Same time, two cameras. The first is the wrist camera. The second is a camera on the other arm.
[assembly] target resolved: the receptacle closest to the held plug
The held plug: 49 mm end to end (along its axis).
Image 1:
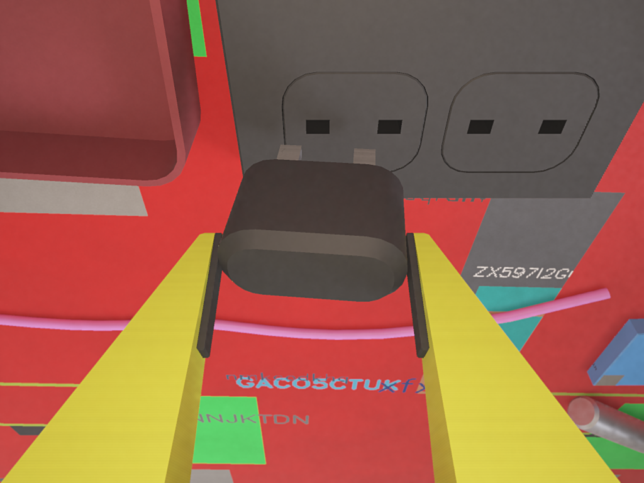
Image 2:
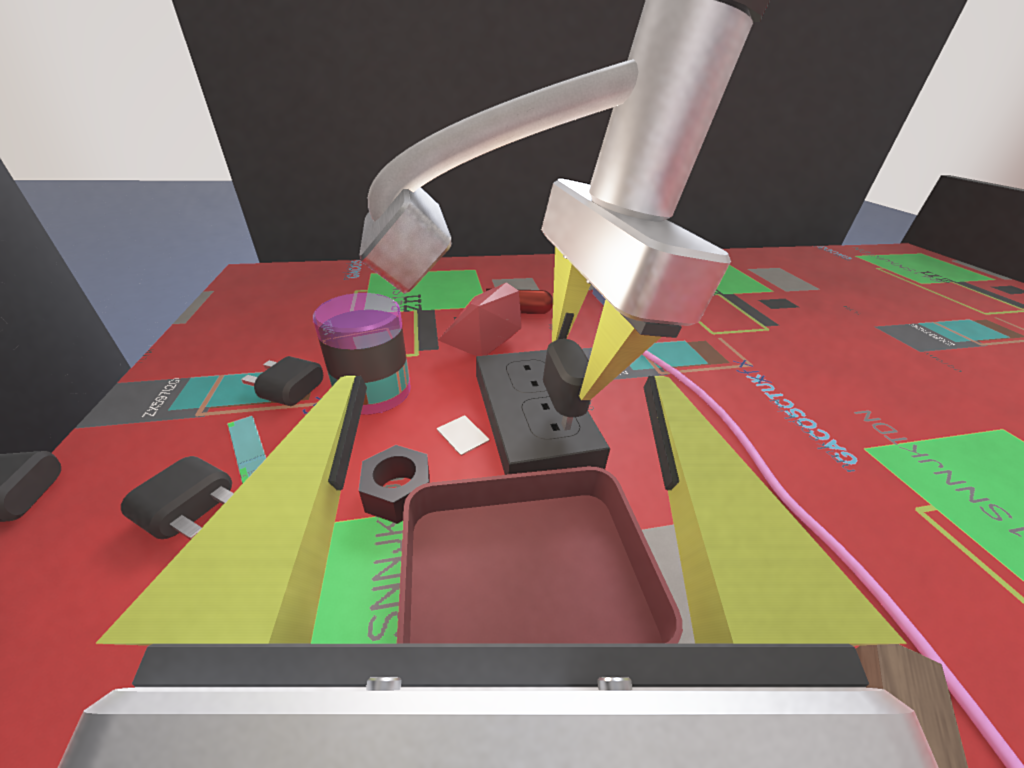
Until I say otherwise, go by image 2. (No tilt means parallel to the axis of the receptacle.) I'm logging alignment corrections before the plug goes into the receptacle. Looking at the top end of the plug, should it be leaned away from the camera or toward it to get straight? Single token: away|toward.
away

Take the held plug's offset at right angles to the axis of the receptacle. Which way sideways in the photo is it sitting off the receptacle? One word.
right

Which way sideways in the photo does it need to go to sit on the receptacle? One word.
left

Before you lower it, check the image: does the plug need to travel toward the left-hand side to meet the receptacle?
Yes

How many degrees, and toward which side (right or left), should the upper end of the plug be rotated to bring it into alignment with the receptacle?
2° to the left

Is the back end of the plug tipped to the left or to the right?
right

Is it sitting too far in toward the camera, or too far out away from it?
Too far in toward the camera
